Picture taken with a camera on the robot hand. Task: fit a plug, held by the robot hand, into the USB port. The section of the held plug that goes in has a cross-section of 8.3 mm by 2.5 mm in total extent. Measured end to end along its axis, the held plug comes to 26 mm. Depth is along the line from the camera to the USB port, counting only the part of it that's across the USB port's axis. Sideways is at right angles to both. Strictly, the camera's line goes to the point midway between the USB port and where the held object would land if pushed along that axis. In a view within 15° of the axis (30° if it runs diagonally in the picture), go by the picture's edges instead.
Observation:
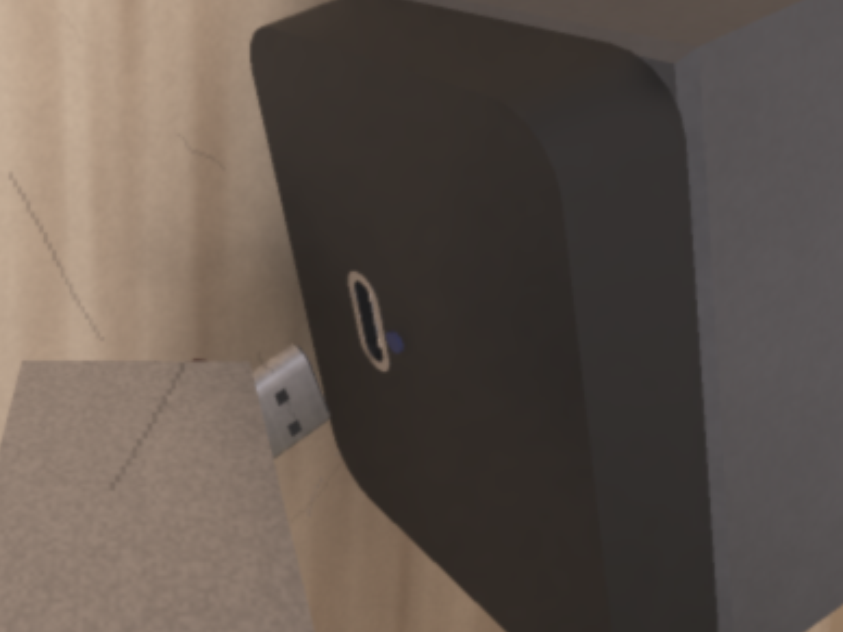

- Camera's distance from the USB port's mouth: 9.9 cm
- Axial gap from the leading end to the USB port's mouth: 10.4 mm
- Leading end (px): [312, 381]
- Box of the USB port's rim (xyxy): [354, 280, 383, 361]
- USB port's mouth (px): [369, 321]
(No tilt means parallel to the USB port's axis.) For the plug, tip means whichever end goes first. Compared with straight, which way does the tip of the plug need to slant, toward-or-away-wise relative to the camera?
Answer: Away from the camera
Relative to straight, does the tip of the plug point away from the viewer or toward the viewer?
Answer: toward
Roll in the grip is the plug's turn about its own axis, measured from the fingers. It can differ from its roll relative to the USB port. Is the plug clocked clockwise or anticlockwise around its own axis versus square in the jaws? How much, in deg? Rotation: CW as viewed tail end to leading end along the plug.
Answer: Anticlockwise, 19°
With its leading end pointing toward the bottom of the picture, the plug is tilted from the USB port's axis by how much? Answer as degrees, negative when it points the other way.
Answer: -8
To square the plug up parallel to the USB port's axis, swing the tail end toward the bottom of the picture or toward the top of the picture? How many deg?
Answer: Up, 8°
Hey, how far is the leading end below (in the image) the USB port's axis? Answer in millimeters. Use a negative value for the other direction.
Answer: 2.4
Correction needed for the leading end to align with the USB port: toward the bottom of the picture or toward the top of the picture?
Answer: Up
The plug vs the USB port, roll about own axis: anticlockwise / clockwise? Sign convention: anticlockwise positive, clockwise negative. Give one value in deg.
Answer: -5
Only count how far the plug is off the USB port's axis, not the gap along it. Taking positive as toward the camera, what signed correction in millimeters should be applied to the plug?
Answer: -8.2 mm
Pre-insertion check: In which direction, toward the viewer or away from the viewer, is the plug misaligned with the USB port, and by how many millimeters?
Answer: Toward the viewer, 8.2 mm
